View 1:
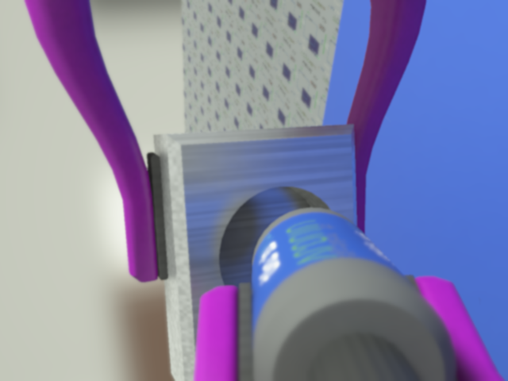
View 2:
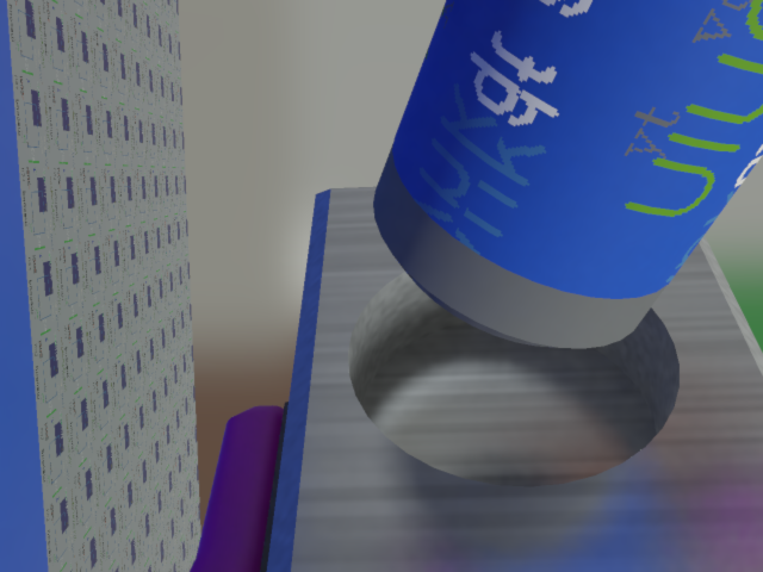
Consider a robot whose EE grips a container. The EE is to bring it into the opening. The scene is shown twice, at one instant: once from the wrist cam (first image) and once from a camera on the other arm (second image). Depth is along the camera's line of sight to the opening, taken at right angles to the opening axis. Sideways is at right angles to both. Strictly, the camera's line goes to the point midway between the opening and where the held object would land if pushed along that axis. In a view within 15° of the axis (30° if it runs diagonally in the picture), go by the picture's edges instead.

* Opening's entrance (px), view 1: [283, 253]
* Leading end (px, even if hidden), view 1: [310, 263]
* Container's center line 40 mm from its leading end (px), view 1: [349, 359]
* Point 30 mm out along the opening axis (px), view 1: [362, 292]
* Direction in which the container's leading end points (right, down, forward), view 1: [-0.01, -0.15, 0.99]
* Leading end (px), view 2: [501, 260]
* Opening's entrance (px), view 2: [509, 348]
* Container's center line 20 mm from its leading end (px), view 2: [626, 28]
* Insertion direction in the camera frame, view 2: [0.06, 0.75, 0.66]
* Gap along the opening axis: 10.2 mm
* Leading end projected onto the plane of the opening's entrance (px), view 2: [496, 349]
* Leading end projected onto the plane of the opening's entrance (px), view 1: [288, 252]

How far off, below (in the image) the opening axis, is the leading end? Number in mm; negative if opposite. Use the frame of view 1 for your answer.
-0.6

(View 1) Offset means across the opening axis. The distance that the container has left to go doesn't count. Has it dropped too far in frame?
No

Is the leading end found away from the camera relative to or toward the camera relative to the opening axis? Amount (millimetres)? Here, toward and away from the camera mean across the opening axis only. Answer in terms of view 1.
Away, 1.0 mm

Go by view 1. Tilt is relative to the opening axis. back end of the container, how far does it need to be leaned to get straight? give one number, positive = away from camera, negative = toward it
+18°

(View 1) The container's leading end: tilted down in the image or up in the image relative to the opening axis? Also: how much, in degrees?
Up, 12 deg

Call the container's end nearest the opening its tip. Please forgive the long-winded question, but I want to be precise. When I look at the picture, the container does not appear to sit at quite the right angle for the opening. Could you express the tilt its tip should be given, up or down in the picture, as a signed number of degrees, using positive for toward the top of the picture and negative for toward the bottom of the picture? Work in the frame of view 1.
-12°
